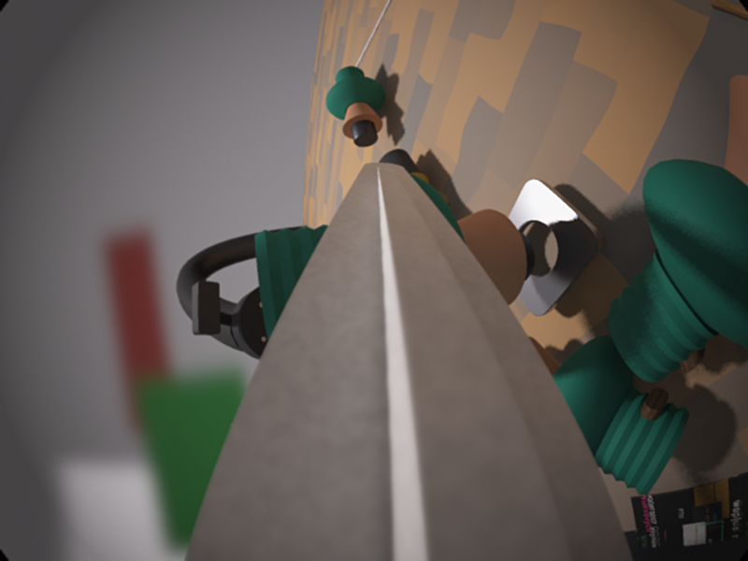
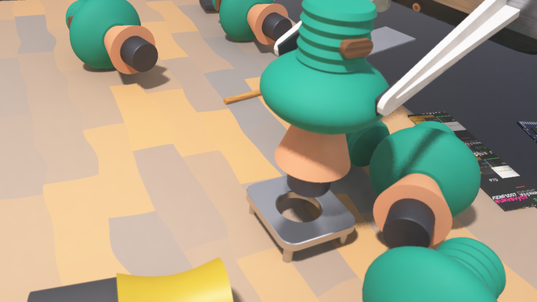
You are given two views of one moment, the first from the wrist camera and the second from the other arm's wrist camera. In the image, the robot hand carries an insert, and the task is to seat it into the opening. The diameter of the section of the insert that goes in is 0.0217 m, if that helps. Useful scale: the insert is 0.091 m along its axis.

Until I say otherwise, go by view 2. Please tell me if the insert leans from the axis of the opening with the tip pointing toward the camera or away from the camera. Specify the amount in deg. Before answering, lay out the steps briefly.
If it were straight, the insert would be seen about 53° from end-on
It's seen about 53° from end-on
Its tail end leans 53 - 53 = 0°
So: 0 deg
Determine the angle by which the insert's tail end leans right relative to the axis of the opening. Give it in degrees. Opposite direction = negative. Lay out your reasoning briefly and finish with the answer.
Tip at [307, 184]
50 mm back along its center line: [324, 94]
If it were straight, that would be at [325, 95]
The difference has a component of 1.5 px left
At about 2.29 px/mm, that's 1.5 / 2.29 = 0.7 mm
Its tail end leans asin(0.7 / 50) = 1° that way, so its tip points right
So: -1
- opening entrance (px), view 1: [534, 248]
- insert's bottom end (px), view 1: [514, 256]
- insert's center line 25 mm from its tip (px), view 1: [467, 262]
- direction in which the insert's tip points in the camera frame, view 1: [0.93, -0.12, 0.36]
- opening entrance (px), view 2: [299, 205]
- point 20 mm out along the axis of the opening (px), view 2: [305, 174]
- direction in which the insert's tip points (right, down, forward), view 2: [-0.10, 0.83, 0.55]
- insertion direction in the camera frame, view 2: [-0.11, 0.82, 0.56]
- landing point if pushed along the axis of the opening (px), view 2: [303, 206]
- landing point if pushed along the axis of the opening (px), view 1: [535, 253]
